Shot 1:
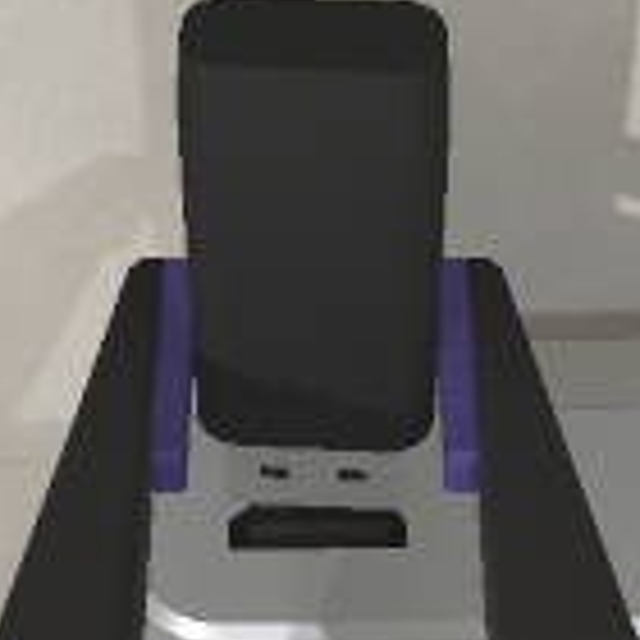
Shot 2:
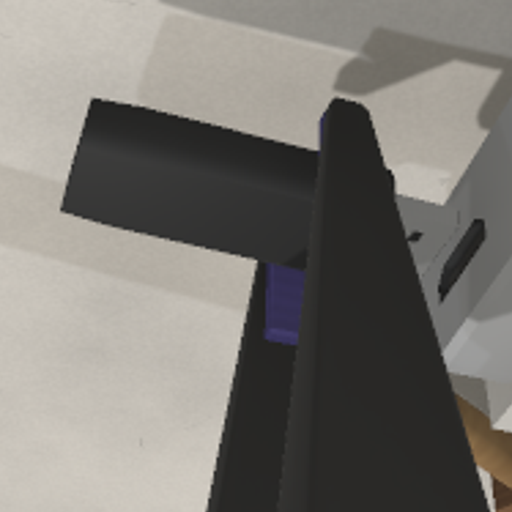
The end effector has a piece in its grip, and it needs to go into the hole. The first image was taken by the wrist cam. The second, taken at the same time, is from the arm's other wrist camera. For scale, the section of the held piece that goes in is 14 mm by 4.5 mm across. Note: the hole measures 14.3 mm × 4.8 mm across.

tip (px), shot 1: (316, 484)
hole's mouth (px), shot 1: (317, 523)
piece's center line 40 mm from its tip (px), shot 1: (313, 109)
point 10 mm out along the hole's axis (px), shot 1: (317, 447)
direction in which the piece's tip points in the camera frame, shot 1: [0.00, 0.75, 0.66]
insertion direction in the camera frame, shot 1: [0.00, 0.73, 0.68]
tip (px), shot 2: (436, 243)
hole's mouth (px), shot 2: (460, 257)
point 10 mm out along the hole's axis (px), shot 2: (387, 241)
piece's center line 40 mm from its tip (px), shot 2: (129, 168)
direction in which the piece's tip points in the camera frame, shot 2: [0.95, 0.25, 0.20]
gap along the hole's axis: 3.1 mm
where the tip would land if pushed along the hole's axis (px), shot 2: (459, 248)
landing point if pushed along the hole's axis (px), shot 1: (316, 507)

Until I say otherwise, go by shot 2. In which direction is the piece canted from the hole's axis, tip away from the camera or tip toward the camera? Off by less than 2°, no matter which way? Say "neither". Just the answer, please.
neither

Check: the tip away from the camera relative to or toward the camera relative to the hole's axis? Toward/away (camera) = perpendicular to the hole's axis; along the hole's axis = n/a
away

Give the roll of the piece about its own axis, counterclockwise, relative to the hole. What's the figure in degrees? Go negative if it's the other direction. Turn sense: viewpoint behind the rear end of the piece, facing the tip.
-5

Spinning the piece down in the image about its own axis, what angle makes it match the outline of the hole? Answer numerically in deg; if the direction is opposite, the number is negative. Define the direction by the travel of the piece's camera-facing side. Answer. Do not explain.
-5
